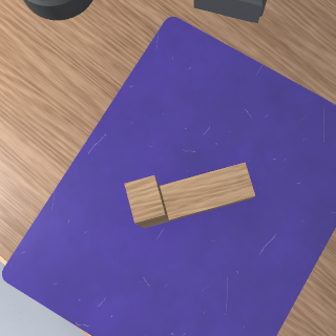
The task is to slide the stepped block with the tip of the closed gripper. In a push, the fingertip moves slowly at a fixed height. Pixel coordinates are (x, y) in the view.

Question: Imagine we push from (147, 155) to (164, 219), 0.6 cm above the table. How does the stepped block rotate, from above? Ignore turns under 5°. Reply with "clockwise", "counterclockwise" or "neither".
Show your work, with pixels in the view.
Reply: In the view, it goes mostly down.
The center of mass is at (175, 198).
The push's line passes left of the center of mass.
Pushing down, left of the center of mass, turns it counterclockwise.
Answer: counterclockwise
